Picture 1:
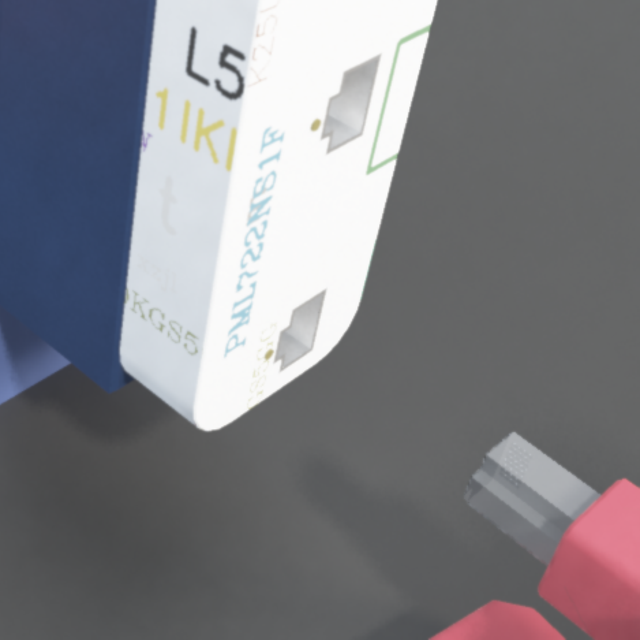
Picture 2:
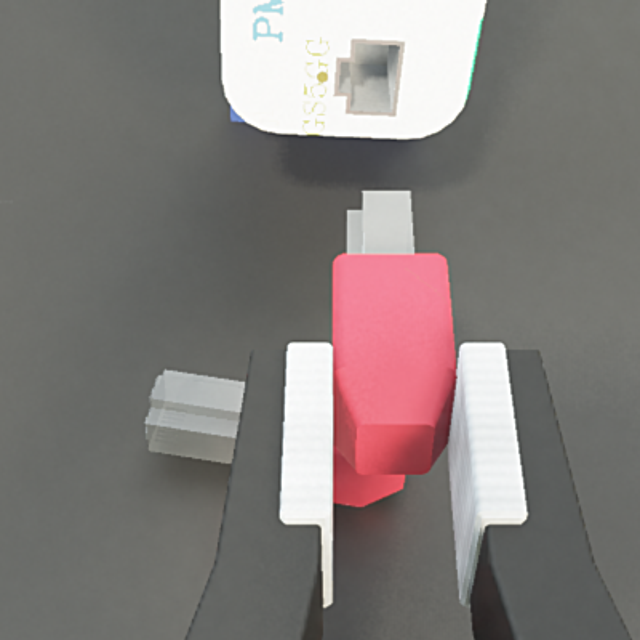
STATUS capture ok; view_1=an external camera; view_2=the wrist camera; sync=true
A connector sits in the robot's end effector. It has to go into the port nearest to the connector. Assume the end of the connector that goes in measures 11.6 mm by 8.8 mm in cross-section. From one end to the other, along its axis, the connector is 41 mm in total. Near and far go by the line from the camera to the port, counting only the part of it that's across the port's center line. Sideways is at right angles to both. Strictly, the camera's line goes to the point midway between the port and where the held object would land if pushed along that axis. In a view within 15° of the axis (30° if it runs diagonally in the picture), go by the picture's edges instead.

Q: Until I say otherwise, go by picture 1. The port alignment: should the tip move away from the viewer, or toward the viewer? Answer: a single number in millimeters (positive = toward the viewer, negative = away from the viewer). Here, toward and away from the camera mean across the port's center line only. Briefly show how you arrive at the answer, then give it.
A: Picture 1: tip at (489, 467), port at (302, 330)
Picture 2: tip at (385, 222), port at (374, 78)
Let g be the gap along the axis, d the offset away from picture 1's camera, and s the offset downward in picture 1
s ≈ 1.1 mm
In picture 1 it looks 33.2 mm out along the axis: 0.92 g + 0.4 d = 33.2
In picture 2 it looks -0.4 mm across the axis (right is positive): 0.57 d - 0.82 s = -0.4
Solving: g = 35.7 mm, d = 0.9 mm
Answer: +0.9
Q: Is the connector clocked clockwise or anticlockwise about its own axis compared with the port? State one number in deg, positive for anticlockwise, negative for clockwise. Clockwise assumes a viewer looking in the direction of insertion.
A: +4
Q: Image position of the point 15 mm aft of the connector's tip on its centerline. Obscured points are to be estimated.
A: (578, 534)
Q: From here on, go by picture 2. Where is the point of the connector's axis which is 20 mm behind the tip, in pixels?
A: (389, 323)
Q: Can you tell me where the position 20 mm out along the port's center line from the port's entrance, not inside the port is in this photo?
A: (380, 149)
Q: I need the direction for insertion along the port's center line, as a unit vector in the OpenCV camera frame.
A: [-0.03, -0.76, 0.64]
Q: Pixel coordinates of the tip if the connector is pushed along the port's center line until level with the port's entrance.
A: (372, 86)
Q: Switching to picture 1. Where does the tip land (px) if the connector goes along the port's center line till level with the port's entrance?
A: (300, 337)
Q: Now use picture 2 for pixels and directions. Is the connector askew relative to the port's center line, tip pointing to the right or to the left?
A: Right
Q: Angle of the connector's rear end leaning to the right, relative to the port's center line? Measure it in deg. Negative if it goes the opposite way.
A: -2
